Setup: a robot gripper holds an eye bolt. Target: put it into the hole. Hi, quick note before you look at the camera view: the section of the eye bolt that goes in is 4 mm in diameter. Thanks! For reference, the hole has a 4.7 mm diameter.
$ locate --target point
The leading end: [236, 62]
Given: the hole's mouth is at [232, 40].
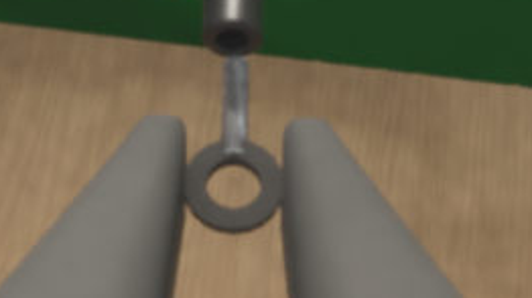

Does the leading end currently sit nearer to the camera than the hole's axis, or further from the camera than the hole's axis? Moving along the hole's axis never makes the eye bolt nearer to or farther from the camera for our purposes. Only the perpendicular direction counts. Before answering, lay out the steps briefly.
Leading end at [236, 62], hole at [232, 40]
Gap along the axis ≈ 0.3 mm
Pushed straight in, it lands at [236, 60]
Its miss has a component of 19.8 px further from the camera
Scale that way ≈ 4.46 px/mm
Offset = 19.8 / 4.46 = 4.4 mm
So: Further
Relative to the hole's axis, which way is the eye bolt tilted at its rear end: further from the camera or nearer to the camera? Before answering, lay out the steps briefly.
If it were straight, the eye bolt would be seen about 51° from end-on
It's seen about 57° from end-on
Its rear end leans 57 - 51 = 6° further from the camera, so its leading end points nearer to the camera
So: Further
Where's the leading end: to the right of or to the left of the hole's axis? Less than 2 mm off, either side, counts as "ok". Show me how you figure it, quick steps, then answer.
Leading end at [236, 62], hole at [232, 40]
Gap along the axis ≈ 0.3 mm
Pushed straight in, it lands at [236, 60]
Its miss has a component of 4.8 px to the right
Scale that way ≈ 6.99 px/mm
Offset = 4.8 / 6.99 = 0.7 mm
So: ok
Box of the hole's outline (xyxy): [215, 30, 249, 51]
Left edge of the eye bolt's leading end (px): [222, 62]
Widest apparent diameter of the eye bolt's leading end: 27 px
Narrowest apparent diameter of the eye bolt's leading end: 15 px
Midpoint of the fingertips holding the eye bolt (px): [233, 174]
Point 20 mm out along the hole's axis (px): [227, 158]
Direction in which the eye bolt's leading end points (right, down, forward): [0.02, -0.90, 0.43]
